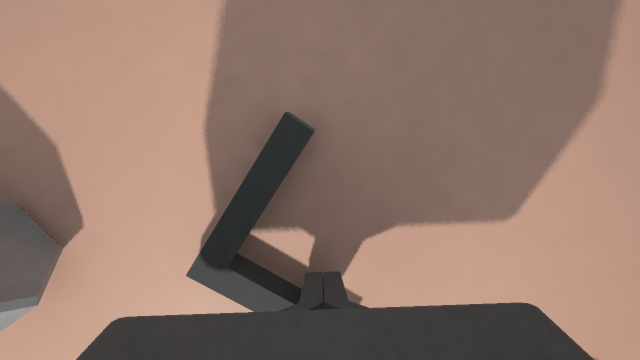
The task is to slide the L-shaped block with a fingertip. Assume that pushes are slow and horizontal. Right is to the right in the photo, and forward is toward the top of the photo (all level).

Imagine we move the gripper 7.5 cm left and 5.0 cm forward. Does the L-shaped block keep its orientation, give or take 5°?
Yes

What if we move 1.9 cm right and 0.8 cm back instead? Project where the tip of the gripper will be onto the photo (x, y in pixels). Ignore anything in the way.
[358, 294]
